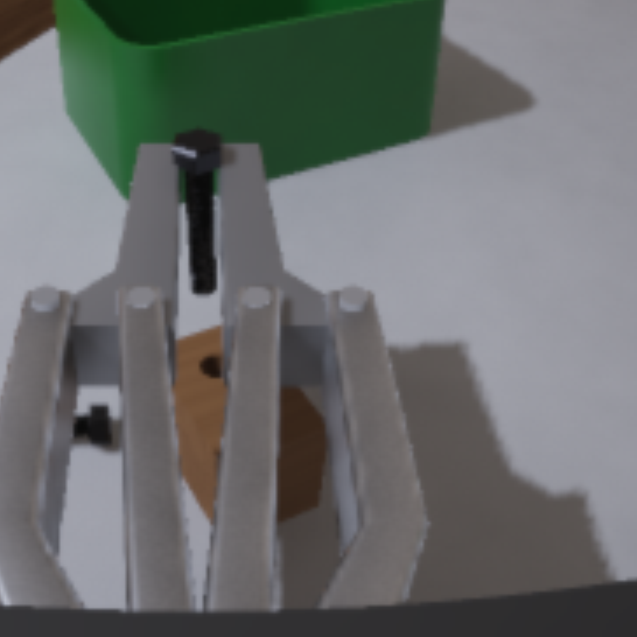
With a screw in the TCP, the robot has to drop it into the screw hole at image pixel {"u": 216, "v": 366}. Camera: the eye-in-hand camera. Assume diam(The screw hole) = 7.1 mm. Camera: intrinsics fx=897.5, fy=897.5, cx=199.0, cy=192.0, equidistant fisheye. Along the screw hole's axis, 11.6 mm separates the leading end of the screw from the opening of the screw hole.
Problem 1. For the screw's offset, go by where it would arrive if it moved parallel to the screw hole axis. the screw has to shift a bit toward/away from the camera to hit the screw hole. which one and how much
toward, 12.5 mm
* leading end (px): (203, 288)
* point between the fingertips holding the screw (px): (199, 171)
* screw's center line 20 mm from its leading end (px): (200, 213)
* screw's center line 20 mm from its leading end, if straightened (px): (202, 213)
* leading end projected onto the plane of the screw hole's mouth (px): (204, 327)
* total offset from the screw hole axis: 12.7 mm
